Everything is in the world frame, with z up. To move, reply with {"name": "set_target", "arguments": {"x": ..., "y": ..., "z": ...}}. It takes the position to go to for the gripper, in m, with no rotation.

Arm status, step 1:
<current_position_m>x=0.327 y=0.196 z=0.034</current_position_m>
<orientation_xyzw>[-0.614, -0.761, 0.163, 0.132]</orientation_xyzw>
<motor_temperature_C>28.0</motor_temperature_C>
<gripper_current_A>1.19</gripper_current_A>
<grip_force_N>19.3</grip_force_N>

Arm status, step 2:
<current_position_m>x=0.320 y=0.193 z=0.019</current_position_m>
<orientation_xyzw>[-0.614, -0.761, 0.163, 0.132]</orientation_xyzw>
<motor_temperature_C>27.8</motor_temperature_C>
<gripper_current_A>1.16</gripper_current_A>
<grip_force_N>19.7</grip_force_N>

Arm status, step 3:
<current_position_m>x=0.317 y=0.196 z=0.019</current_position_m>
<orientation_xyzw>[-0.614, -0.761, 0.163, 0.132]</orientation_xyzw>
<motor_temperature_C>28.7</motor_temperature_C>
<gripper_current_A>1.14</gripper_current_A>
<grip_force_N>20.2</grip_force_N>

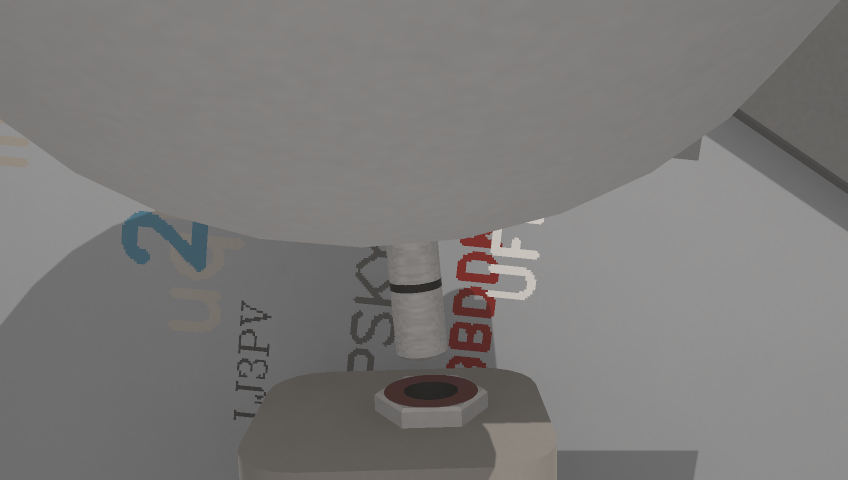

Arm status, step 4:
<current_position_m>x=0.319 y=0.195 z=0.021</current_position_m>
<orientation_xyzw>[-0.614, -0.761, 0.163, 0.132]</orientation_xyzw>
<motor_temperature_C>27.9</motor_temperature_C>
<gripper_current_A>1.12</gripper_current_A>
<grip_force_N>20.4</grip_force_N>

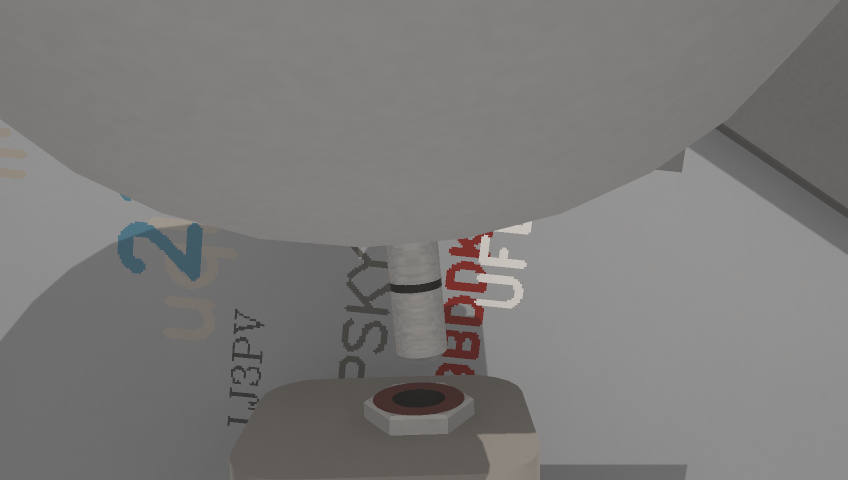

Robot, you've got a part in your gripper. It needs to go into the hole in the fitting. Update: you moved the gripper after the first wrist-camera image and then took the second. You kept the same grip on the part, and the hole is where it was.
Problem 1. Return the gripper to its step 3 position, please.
{"name": "set_target", "arguments": {"x": 0.317, "y": 0.196, "z": 0.019}}
